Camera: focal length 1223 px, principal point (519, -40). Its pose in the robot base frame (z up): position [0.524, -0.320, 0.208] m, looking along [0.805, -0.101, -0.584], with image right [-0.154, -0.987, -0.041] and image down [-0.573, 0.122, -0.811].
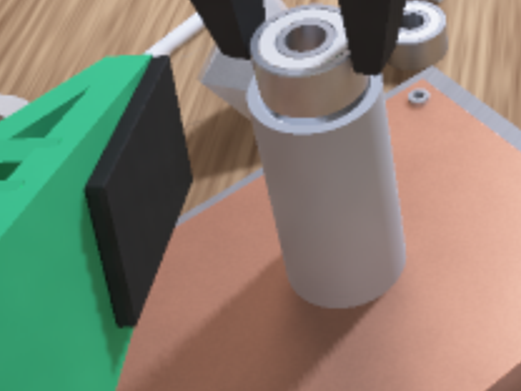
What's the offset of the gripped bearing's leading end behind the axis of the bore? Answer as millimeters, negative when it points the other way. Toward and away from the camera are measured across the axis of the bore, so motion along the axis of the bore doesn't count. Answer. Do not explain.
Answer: -14
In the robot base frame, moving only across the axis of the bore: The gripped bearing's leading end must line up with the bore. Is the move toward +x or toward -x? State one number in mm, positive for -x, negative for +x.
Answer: -14
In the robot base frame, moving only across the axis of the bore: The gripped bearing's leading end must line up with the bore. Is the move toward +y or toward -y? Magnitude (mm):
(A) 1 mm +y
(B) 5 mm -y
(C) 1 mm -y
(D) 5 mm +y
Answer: A
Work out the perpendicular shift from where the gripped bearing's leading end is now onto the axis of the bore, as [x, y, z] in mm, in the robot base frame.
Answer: [13.6, 1.5, 0.0]
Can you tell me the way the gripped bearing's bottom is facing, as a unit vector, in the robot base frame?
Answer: [0.01, -0.02, -1.00]
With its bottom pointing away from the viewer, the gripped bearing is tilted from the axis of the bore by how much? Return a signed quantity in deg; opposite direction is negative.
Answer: 0
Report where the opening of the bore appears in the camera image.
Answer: (314, 86)
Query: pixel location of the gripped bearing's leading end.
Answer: (314, 79)
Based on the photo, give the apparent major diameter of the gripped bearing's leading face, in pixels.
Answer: 112
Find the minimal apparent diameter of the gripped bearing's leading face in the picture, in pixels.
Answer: 71
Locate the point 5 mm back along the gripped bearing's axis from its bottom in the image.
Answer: (309, 57)
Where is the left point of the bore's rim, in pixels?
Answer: (262, 97)
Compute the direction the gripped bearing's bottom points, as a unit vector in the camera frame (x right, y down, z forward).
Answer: [0.06, 0.80, 0.59]
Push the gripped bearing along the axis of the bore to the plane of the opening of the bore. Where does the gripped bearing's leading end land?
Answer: (324, 137)
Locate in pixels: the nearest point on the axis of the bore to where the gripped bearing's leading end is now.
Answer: (304, 30)
